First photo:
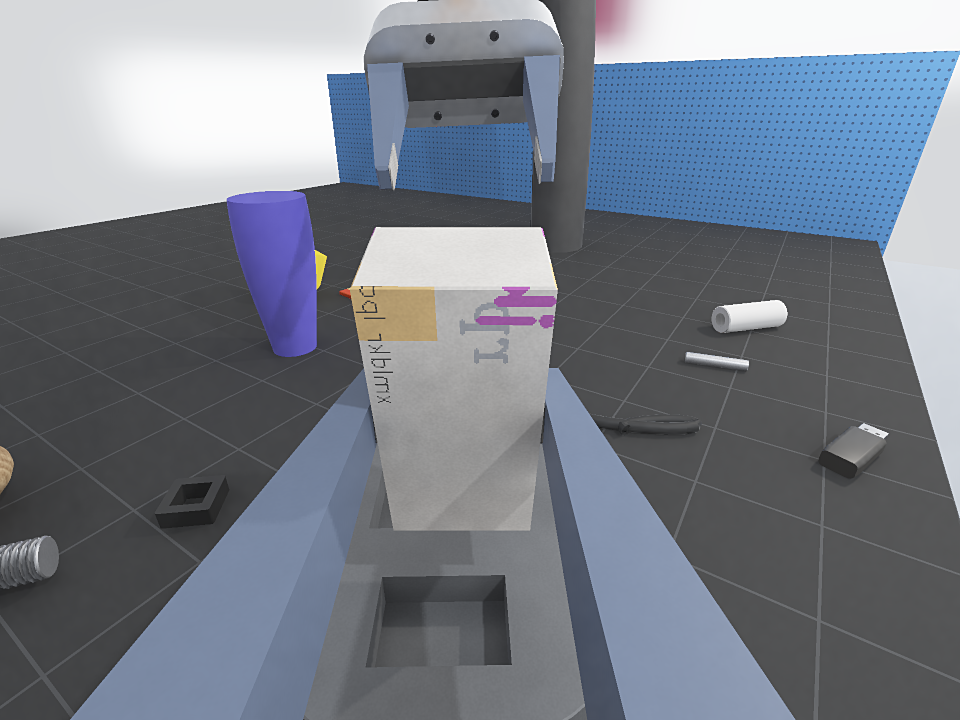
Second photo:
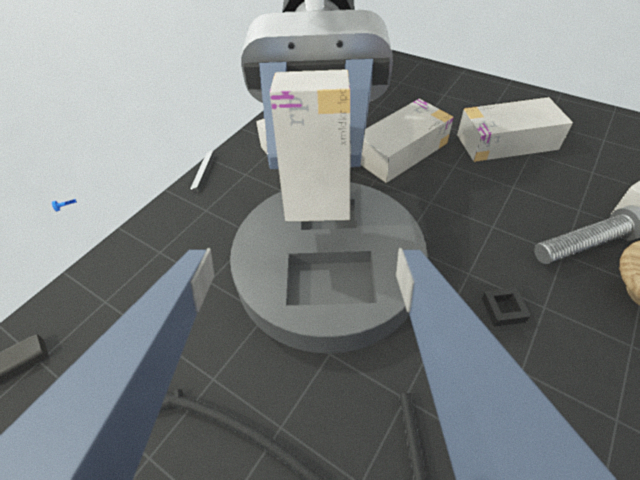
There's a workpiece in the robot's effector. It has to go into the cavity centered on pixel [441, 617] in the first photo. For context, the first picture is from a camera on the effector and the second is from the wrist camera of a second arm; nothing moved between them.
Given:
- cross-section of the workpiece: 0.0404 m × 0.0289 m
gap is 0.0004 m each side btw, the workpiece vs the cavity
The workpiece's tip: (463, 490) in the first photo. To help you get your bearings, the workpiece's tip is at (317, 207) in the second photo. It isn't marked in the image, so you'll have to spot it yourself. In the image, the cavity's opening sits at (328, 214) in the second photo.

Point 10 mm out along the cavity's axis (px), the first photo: (440, 595)
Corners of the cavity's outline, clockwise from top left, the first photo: (382, 576), (505, 575), (511, 664), (365, 667)
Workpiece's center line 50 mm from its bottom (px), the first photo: (459, 370)
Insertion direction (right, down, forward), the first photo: [0.00, 0.89, 0.46]
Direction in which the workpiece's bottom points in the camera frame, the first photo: [0.00, 0.79, 0.61]
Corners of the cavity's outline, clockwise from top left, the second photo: (301, 201), (354, 199), (357, 228), (300, 230)
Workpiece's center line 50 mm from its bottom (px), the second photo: (313, 137)
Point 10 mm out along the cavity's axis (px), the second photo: (328, 204)
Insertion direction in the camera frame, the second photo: [0.04, 0.63, 0.77]
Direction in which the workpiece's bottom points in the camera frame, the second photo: [0.04, 0.77, 0.64]
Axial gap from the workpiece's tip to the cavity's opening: 30.4 mm
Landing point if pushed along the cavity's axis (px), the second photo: (319, 237)
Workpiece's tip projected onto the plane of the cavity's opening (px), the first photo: (464, 557)
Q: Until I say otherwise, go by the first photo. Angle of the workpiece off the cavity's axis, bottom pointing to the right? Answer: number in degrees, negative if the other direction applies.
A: 1
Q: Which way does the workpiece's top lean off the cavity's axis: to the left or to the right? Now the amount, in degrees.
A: Left, 1°
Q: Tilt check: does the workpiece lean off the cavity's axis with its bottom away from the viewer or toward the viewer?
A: Away
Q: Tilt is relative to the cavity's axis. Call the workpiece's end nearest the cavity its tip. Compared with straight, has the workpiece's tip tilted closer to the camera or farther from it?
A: Farther from the camera.
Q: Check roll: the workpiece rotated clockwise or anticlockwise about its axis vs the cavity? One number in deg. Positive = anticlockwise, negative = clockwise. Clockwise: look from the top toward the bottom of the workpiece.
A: -1
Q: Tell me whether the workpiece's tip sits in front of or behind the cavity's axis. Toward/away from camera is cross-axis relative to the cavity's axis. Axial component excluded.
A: Behind
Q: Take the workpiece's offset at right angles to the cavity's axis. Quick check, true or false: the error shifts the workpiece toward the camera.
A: False
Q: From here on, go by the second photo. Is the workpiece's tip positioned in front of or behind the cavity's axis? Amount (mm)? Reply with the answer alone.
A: In front, 22.0 mm
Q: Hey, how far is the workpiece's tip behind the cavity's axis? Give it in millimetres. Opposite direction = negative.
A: -22.0
